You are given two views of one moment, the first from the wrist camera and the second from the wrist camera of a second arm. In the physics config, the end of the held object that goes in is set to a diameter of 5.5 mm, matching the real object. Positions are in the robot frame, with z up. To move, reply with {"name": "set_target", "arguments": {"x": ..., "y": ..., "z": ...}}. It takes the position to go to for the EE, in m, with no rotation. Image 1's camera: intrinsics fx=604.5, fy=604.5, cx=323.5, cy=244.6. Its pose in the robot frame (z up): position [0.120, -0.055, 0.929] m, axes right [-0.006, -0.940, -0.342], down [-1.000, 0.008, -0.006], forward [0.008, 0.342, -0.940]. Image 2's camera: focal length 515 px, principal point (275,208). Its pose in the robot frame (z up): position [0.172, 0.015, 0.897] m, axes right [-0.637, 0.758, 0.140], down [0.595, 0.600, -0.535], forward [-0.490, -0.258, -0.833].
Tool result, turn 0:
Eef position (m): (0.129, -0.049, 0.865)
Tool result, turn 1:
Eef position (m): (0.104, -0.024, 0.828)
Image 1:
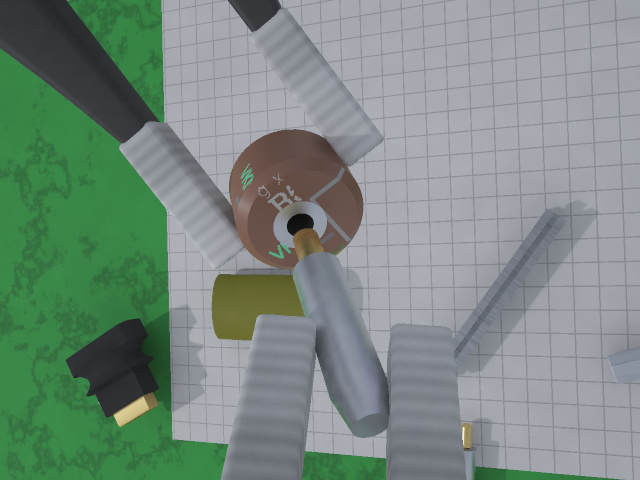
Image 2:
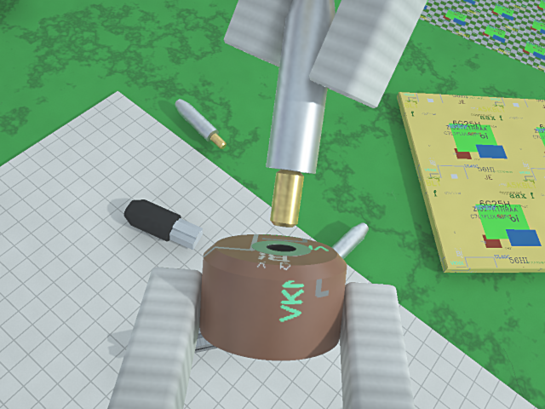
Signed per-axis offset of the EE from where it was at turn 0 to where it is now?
(-0.025, 0.025, -0.037)
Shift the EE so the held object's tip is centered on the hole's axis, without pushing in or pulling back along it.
{"name": "set_target", "arguments": {"x": 0.104, "y": -0.024, "z": 0.828}}
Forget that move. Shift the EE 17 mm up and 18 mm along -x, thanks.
{"name": "set_target", "arguments": {"x": 0.086, "y": -0.024, "z": 0.845}}
